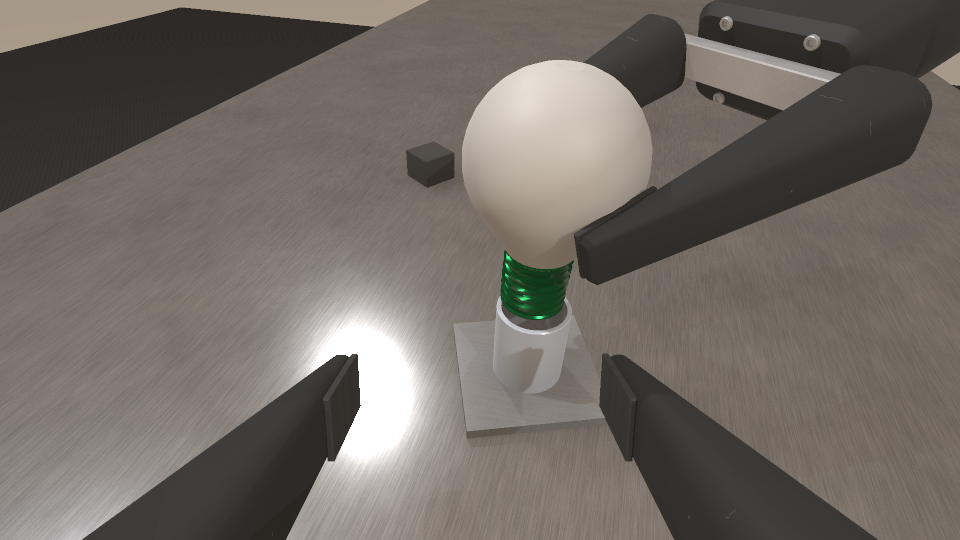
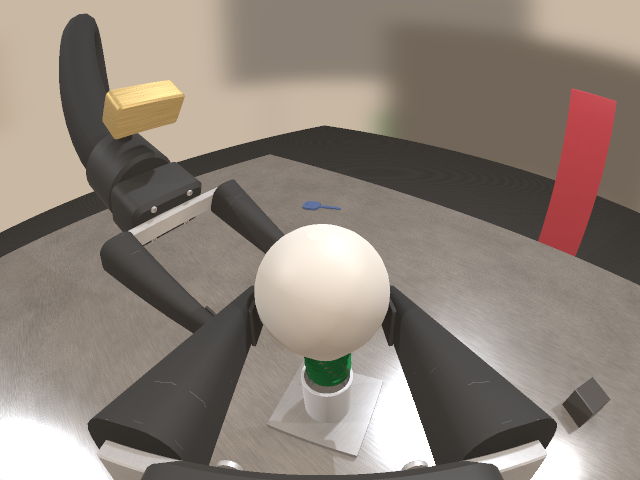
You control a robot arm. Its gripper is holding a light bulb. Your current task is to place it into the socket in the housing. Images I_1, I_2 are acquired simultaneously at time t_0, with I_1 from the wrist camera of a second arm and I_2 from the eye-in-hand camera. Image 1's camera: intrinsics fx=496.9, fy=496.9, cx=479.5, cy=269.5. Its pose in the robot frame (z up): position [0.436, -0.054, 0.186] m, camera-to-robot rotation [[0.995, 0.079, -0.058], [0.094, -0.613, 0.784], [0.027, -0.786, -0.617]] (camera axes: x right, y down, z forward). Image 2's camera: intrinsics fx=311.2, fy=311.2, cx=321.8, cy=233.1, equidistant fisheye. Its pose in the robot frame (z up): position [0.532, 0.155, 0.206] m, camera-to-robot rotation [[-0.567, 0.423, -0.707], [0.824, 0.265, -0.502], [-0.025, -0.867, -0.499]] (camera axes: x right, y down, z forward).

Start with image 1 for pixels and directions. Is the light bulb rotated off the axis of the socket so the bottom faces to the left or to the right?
left
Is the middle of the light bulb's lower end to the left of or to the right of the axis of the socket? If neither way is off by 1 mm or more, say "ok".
left
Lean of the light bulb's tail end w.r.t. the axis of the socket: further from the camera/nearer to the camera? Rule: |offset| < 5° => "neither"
neither
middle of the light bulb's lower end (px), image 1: [531, 298]
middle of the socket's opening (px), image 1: [534, 306]
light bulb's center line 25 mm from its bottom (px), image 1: [539, 248]
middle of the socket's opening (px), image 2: [327, 374]
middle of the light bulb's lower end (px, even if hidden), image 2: [328, 369]
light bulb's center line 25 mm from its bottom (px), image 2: [326, 342]
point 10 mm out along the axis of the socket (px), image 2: [326, 364]
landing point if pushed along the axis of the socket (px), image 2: [328, 373]
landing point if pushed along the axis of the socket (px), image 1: [530, 306]
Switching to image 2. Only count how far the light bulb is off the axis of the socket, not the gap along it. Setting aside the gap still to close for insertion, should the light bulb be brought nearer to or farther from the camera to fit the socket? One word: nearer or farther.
nearer
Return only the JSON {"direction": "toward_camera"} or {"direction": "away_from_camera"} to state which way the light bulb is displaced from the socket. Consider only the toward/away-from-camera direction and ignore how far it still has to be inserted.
{"direction": "away_from_camera"}
